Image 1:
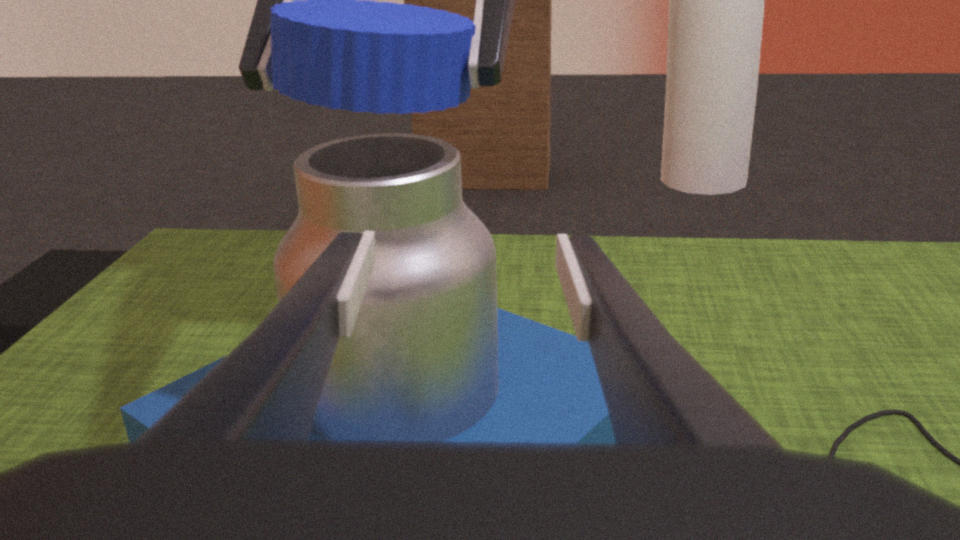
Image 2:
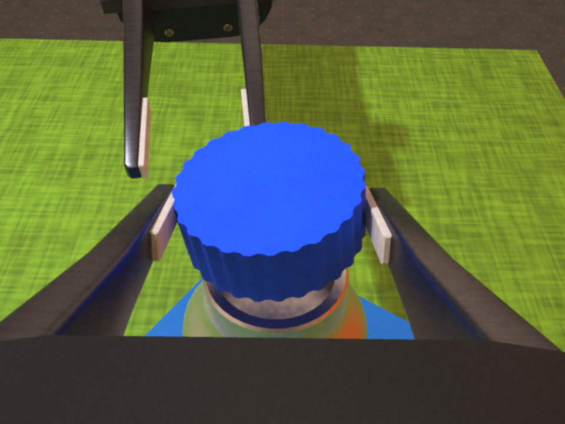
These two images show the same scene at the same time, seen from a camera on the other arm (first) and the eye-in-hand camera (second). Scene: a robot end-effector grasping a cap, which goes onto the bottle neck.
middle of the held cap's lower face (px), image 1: (372, 87)
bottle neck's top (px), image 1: (377, 155)
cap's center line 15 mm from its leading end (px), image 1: (374, 33)
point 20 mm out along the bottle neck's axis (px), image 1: (371, 88)
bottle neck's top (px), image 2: (275, 269)
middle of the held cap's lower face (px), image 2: (275, 228)
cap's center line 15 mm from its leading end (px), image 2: (269, 193)
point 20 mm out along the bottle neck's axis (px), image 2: (276, 228)
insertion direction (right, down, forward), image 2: [-0.02, 0.71, 0.71]
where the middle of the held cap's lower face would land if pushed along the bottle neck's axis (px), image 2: (274, 269)
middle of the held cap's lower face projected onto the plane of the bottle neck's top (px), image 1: (378, 155)
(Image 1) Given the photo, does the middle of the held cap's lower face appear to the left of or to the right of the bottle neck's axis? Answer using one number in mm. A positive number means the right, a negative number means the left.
0.3
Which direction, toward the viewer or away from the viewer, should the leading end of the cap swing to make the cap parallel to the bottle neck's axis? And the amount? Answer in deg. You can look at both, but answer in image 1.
1.0° toward
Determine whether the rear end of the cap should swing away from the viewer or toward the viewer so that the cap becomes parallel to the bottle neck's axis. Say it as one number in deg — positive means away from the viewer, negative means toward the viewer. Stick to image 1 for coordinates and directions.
1.0
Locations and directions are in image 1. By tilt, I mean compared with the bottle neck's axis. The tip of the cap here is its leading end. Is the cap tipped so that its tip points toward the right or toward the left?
Its tip points toward the left.
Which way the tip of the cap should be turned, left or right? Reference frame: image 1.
It should be turned to the right.
